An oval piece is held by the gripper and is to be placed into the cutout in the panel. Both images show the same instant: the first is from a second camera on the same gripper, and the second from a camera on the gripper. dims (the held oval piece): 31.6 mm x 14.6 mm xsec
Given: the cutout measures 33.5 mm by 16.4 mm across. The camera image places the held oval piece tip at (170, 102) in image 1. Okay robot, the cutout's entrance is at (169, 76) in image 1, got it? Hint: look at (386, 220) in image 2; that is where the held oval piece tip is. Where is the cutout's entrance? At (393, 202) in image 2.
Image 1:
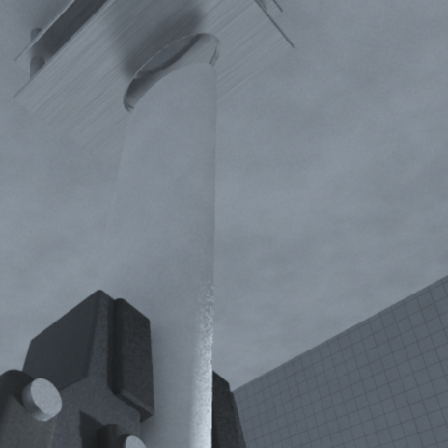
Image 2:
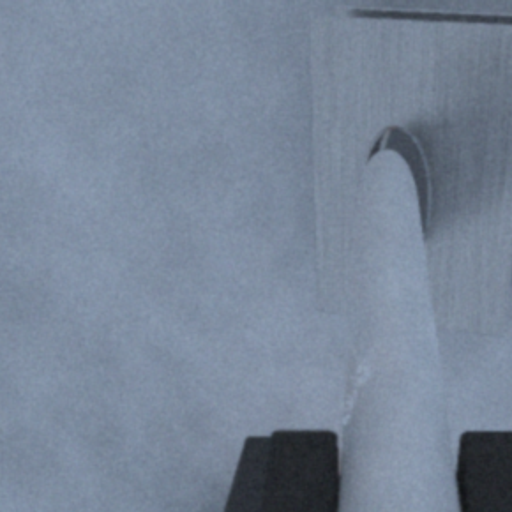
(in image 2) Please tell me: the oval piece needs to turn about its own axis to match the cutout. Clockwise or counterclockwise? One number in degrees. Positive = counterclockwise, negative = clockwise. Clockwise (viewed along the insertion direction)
-0.3
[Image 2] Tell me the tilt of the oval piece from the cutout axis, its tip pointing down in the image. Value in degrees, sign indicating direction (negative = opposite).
-0.7
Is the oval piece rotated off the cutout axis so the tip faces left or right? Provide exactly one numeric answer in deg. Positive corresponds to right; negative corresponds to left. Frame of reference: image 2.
-15.9
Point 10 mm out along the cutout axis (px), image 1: (173, 99)
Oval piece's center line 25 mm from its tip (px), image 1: (165, 150)
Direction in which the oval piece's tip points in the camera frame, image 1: [0.13, -0.76, 0.64]
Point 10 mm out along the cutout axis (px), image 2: (382, 216)
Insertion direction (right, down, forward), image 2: [0.28, -0.53, 0.80]
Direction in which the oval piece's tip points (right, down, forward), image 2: [0.01, -0.56, 0.83]
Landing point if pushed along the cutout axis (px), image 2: (399, 202)
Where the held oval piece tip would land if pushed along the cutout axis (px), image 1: (166, 73)
